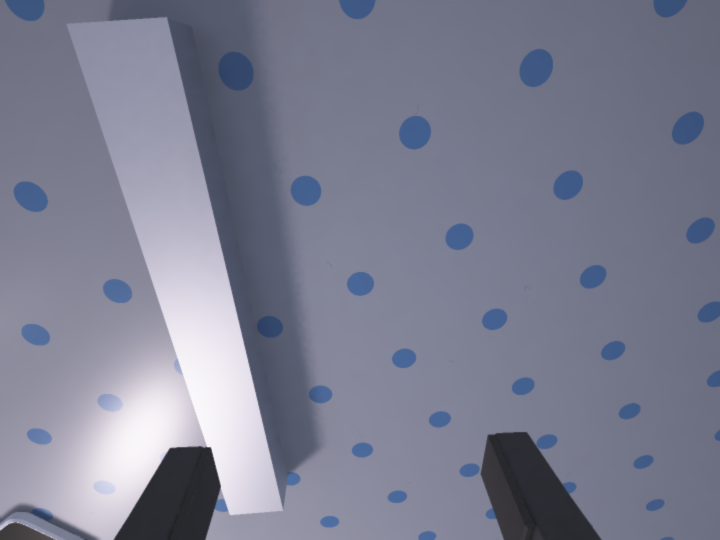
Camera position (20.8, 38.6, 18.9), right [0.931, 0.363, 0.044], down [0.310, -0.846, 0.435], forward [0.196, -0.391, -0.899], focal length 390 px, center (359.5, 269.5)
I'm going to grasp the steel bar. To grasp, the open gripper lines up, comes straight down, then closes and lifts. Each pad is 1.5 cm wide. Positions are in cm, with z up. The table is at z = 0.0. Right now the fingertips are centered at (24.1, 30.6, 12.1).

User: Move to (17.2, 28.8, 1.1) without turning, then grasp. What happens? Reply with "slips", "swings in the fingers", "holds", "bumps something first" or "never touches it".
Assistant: swings in the fingers

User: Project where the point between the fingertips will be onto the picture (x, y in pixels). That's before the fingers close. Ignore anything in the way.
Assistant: (203, 259)

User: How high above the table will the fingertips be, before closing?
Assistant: 1.1 cm
